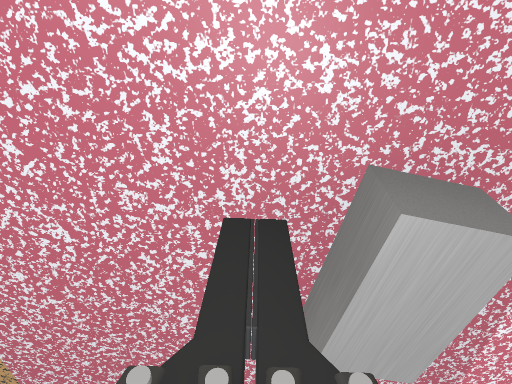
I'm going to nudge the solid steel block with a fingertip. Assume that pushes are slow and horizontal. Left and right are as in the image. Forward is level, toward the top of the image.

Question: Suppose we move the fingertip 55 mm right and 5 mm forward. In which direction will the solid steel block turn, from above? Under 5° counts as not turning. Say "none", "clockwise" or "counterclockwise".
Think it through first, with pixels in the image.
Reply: The push goes from [254, 233] to [408, 223].
In the image, it goes mostly right.
The center of mass is at [392, 282]. Projected to the push's height, it's at [394, 287].
The push's line passes above the center of mass.
Pushing right, above the center of mass, turns it clockwise.
Answer: clockwise

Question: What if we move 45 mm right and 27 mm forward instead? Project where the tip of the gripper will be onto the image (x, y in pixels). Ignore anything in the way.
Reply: [396, 168]

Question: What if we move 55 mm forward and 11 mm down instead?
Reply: [254, 67]
